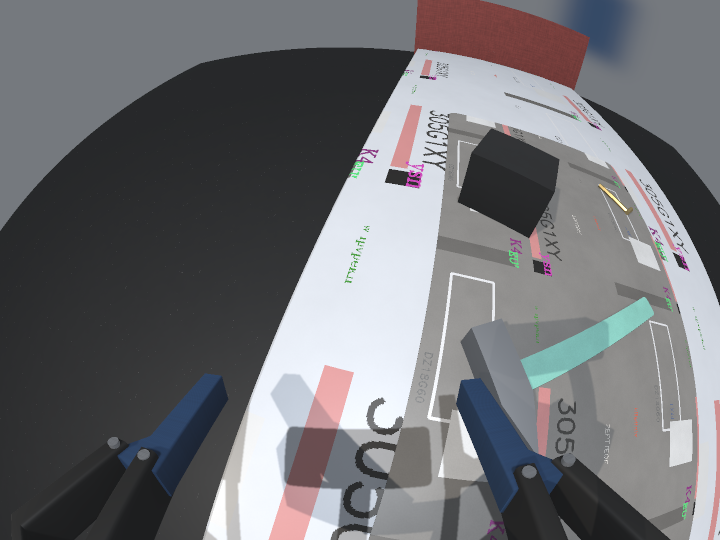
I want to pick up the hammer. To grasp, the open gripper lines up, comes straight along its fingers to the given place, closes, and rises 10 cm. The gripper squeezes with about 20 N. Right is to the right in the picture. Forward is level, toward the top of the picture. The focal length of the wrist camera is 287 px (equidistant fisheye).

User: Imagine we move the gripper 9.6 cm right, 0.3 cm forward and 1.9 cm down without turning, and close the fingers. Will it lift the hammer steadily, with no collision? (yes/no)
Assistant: yes

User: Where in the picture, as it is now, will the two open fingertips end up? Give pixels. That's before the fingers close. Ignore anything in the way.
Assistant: [432, 395] and [588, 370]

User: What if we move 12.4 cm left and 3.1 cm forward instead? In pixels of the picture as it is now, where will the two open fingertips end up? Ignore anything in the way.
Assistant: [87, 312] and [200, 325]

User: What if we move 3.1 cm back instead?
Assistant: [217, 454] and [464, 461]
